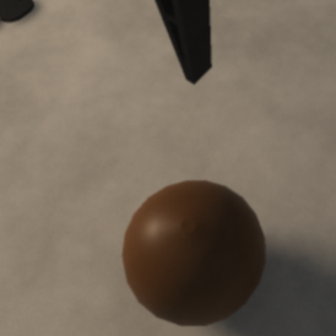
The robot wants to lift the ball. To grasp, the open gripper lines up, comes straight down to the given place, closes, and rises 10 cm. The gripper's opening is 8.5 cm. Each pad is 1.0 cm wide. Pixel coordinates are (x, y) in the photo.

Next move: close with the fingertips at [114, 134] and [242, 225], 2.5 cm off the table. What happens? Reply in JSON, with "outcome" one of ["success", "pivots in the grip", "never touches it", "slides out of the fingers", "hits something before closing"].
{"outcome": "hits something before closing"}
